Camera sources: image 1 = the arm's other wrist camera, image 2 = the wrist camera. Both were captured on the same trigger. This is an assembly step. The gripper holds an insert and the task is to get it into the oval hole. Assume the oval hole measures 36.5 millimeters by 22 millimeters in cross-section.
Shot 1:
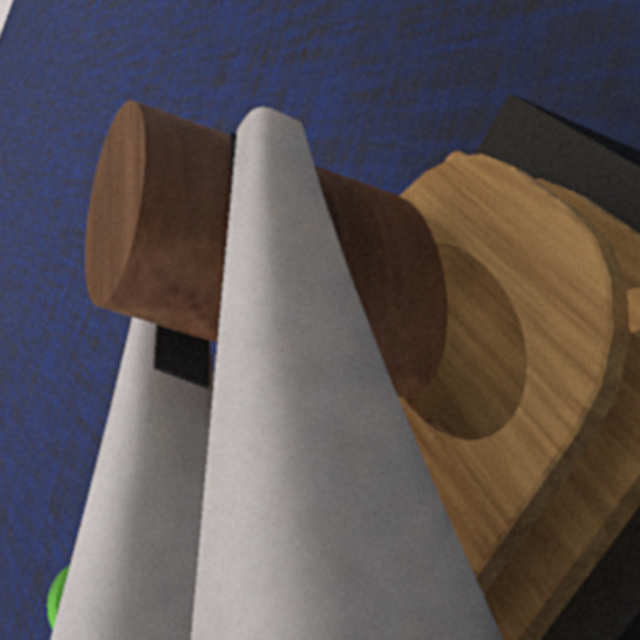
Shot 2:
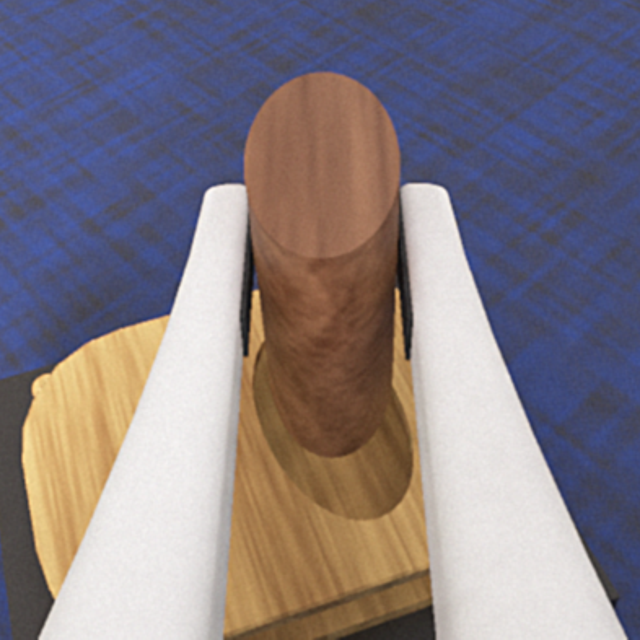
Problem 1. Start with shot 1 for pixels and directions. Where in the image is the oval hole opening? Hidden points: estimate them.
[442, 333]
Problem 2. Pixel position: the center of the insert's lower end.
[395, 289]
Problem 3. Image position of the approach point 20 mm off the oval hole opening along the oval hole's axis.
[317, 288]
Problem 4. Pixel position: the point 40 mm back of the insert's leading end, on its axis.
[132, 202]
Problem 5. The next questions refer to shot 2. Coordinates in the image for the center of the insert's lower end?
[330, 358]
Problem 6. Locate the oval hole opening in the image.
[329, 410]
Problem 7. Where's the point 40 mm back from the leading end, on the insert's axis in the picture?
[321, 170]
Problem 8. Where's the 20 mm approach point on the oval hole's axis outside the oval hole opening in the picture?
[329, 331]
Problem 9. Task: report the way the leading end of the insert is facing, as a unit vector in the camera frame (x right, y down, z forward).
[0.12, 0.74, 0.67]
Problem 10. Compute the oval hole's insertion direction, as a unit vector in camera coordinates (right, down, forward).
[0.09, 0.74, 0.66]
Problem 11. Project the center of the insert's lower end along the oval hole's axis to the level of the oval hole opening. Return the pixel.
[329, 383]
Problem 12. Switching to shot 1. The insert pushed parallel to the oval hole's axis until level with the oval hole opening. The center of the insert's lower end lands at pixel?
[434, 303]
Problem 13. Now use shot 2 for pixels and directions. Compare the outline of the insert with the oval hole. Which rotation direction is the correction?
Counterclockwise
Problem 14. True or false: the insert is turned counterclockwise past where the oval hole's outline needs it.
False
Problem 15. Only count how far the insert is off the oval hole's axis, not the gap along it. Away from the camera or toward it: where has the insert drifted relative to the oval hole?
Away from it
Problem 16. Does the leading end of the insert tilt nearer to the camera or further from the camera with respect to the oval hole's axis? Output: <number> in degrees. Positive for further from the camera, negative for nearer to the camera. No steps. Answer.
+1
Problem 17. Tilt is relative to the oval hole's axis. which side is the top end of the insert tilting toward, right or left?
left
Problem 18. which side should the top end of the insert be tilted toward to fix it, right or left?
right
